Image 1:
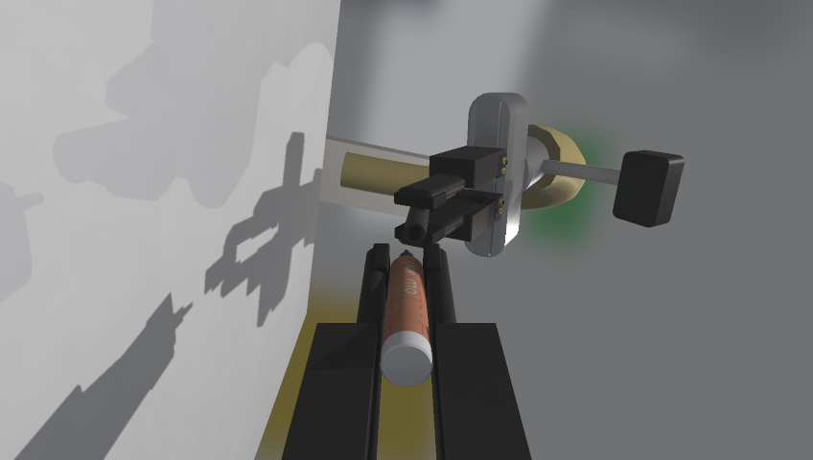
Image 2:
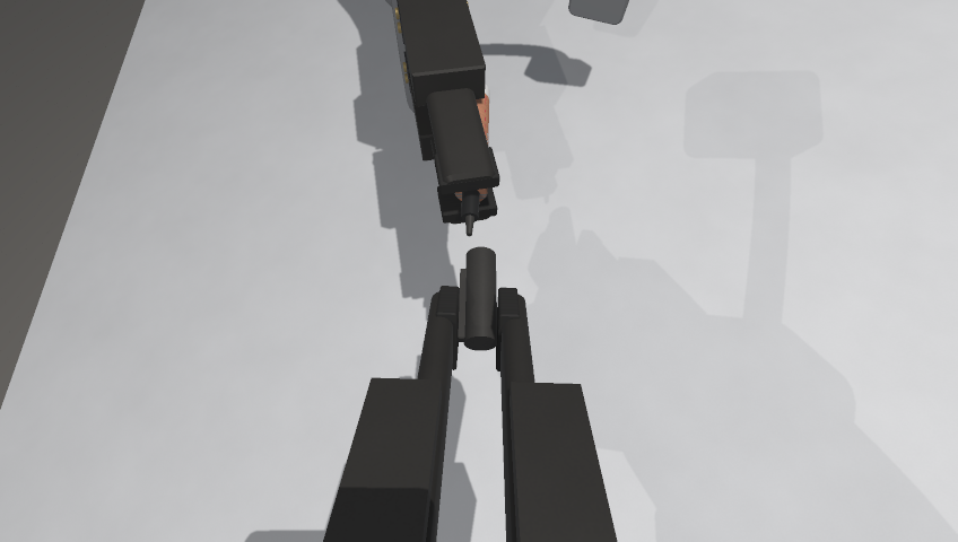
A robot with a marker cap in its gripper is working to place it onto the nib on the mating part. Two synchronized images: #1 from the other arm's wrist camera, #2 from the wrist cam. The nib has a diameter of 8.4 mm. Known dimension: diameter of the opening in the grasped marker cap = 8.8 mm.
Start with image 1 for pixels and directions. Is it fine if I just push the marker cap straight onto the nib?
No. Swing the marker cap's back end 5 degrees to the left, pivoting on its leading end. Shift the marker cap 4.4 mm to the left and 5.3 mm further from the camera. Then push it straight on.
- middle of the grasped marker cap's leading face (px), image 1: [414, 233]
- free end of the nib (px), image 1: [406, 251]
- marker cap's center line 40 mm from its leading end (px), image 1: [419, 211]
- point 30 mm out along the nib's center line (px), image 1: [406, 232]
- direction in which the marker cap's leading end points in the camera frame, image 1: [-0.09, 0.34, -0.94]
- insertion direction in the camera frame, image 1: [0.00, 0.32, -0.95]
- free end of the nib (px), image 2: [469, 234]
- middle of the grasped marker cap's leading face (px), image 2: [481, 255]
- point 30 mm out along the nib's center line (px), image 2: [466, 296]
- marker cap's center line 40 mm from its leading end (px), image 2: [480, 342]
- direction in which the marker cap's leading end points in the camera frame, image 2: [0.00, -0.83, 0.56]
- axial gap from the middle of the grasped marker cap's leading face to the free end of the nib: 12.8 mm
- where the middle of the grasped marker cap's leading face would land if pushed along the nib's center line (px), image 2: [481, 229]
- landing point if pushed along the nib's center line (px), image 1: [414, 241]
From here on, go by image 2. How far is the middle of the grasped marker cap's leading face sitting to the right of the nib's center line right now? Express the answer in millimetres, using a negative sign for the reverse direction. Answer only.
5.4
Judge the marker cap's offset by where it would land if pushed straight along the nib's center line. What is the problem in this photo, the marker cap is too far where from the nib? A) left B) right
B
